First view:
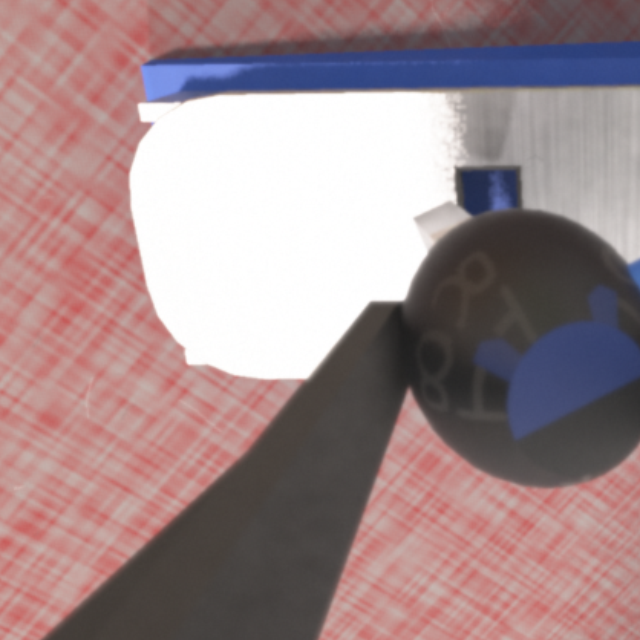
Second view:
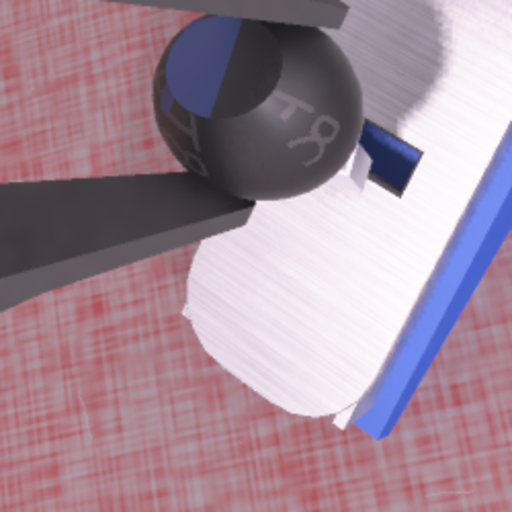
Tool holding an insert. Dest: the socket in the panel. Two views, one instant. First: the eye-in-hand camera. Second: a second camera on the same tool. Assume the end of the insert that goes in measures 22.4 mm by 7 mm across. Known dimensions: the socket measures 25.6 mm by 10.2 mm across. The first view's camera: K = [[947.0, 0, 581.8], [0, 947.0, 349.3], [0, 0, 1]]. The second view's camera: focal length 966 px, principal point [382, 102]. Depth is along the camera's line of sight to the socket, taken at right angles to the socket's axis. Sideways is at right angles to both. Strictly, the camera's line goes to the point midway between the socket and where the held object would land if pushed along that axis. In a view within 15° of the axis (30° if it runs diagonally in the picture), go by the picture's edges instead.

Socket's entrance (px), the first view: [491, 240]
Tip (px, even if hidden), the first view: [454, 267]
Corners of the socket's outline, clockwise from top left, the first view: [459, 171], [515, 170], [521, 304], [468, 305]
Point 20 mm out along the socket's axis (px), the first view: [480, 273]
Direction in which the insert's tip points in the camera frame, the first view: [-0.37, -0.34, 0.87]
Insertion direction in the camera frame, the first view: [0.00, -0.38, 0.92]
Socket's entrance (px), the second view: [362, 146]
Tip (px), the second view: [318, 166]
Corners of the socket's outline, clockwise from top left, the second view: [327, 100], [419, 153], [399, 193], [308, 138]
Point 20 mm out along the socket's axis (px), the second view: [325, 150]
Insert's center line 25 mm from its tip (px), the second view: [284, 130]
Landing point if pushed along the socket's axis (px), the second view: [352, 161]
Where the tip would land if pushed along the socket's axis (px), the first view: [467, 237]
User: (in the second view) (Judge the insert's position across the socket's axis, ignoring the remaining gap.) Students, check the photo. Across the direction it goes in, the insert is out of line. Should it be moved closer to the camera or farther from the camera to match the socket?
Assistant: Closer
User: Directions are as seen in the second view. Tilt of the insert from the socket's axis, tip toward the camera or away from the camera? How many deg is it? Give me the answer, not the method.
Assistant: Away, 12 degrees
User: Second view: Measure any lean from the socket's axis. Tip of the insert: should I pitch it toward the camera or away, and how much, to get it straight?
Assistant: Toward, 12°
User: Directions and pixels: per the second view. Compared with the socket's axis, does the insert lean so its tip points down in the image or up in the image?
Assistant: Down
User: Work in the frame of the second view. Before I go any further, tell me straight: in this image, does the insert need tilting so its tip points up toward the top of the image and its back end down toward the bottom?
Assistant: Yes
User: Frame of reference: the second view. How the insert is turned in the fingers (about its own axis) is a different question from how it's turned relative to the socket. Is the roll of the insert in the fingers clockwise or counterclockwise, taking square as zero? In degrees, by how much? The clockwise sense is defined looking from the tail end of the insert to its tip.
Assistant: Counterclockwise, 19 degrees
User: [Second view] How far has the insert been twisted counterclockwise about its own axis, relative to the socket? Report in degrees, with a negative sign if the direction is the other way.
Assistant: 18
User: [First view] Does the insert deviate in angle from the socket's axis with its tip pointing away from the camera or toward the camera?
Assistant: Away
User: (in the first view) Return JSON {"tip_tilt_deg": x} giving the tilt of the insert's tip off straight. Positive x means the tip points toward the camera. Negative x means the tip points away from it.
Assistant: {"tip_tilt_deg": -10}
